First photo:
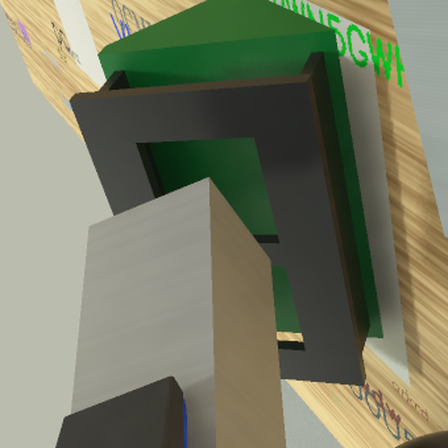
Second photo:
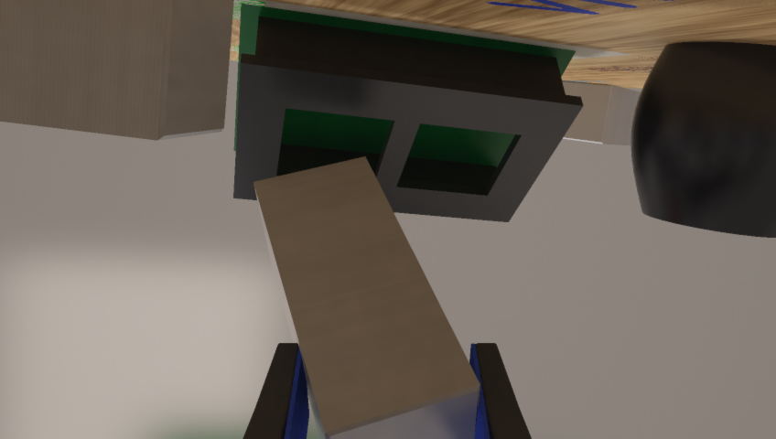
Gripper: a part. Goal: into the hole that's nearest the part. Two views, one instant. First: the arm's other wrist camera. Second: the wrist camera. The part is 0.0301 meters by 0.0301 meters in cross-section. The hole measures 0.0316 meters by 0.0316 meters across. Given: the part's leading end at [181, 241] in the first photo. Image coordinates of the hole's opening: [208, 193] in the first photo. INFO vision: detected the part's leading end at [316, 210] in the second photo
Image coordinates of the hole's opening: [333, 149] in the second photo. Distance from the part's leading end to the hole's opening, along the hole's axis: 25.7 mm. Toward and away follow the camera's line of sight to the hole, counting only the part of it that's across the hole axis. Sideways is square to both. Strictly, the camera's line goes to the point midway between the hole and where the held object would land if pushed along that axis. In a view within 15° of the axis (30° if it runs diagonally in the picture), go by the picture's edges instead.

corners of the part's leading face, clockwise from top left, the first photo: [93, 224], [207, 177], [266, 256], [159, 294]
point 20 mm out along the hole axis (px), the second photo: [332, 203]
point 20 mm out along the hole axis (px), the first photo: [181, 243]
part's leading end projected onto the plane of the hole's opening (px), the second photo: [317, 139]
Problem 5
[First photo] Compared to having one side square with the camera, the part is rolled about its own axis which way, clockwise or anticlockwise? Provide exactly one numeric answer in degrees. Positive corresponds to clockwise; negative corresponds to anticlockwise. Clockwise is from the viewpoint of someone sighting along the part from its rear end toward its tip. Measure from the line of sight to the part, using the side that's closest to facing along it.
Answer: -30
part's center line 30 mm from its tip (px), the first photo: [181, 350]
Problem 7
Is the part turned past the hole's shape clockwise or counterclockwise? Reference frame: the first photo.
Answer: counterclockwise
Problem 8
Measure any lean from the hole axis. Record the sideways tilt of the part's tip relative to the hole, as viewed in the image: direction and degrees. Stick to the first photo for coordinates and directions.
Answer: Left, 21°
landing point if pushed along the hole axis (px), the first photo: [217, 176]
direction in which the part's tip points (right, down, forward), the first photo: [0.01, -0.79, 0.61]
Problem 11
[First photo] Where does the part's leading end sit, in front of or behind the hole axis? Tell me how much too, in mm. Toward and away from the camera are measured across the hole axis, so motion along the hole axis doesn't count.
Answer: in front, 6.6 mm
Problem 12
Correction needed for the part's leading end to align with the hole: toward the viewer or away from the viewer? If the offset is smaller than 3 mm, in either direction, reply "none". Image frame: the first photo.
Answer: away
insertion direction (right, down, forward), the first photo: [0.35, -0.67, 0.66]
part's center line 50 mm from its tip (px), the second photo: [367, 347]
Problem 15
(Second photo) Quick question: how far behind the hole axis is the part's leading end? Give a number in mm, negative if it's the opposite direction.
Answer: -4.6
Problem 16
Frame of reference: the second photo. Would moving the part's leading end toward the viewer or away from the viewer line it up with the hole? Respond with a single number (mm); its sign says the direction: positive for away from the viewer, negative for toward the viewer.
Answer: 4.6
